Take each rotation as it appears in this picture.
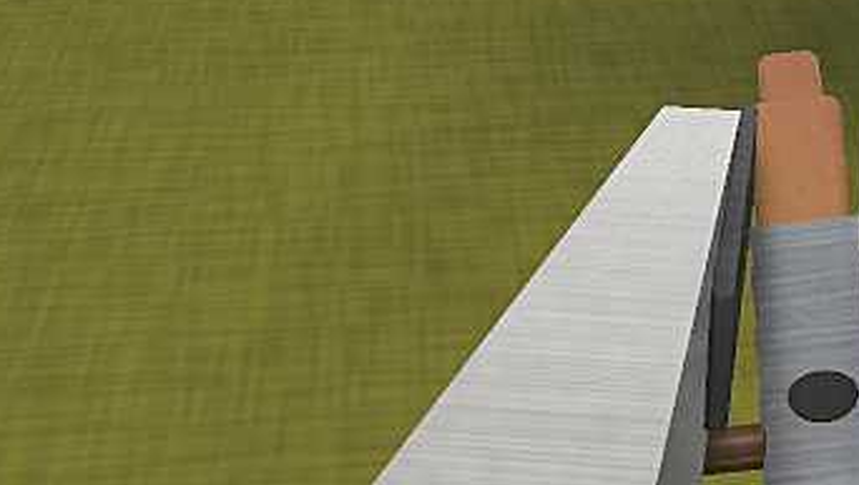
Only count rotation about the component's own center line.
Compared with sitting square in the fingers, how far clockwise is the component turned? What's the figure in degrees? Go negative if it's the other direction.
-9.1
